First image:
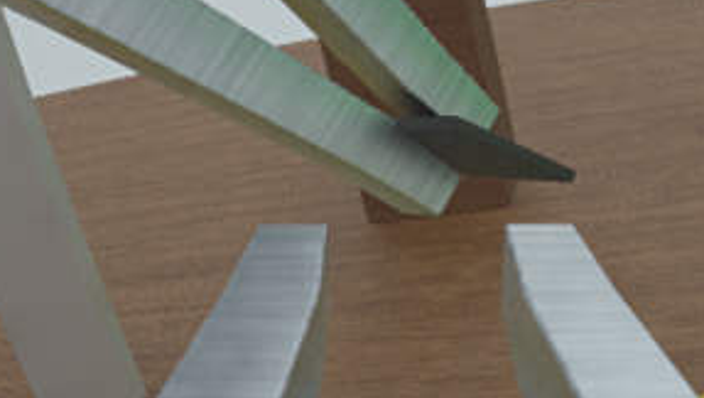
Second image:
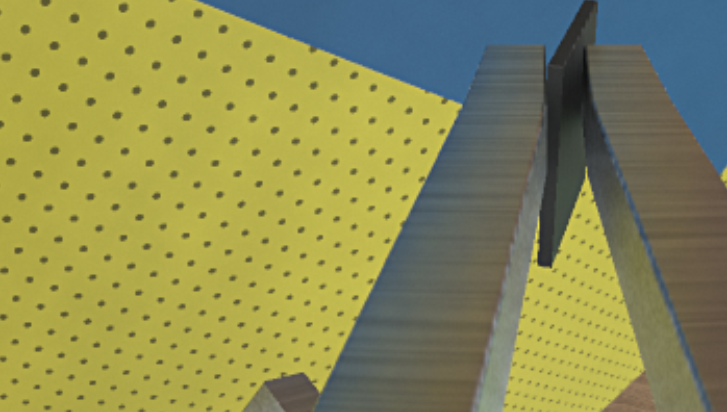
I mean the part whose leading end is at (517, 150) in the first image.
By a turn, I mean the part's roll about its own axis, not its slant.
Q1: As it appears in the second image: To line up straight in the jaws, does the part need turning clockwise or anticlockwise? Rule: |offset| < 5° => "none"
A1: Anticlockwise
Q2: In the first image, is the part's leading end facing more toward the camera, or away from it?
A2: Toward
